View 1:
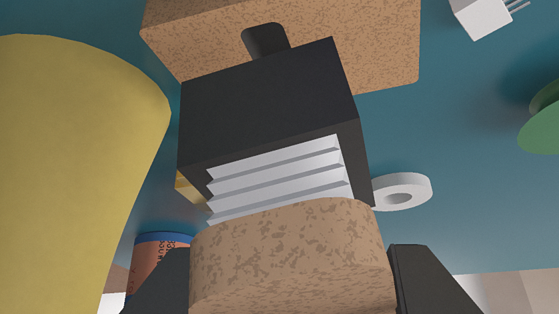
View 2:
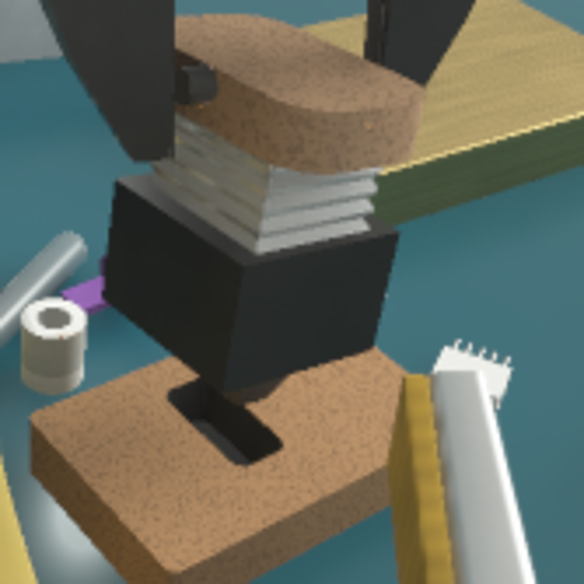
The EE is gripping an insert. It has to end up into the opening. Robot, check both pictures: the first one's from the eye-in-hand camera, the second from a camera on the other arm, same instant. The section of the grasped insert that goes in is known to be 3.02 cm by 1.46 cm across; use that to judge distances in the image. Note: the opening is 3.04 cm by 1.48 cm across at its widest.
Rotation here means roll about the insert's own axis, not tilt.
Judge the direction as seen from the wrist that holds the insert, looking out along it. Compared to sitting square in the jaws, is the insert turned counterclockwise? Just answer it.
yes
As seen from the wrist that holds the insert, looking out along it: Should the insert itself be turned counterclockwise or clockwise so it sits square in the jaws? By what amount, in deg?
clockwise, 13.8°
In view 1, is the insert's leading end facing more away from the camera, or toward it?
away
